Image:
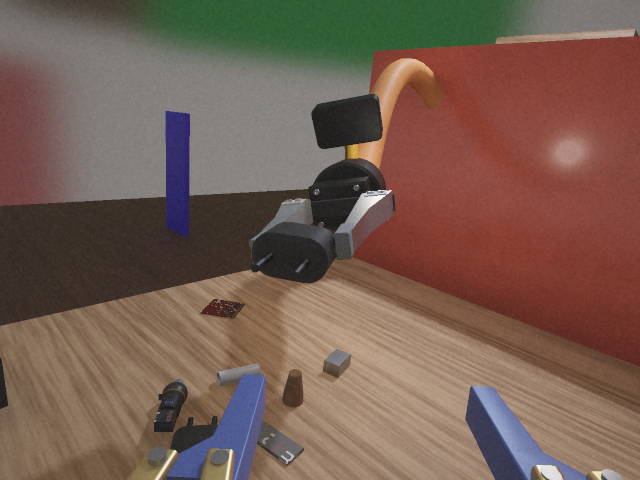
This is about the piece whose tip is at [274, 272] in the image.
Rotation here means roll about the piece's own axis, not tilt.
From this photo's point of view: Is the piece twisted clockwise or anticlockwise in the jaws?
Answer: Clockwise
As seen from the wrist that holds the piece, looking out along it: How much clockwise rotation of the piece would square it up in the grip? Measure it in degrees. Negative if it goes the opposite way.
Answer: 14
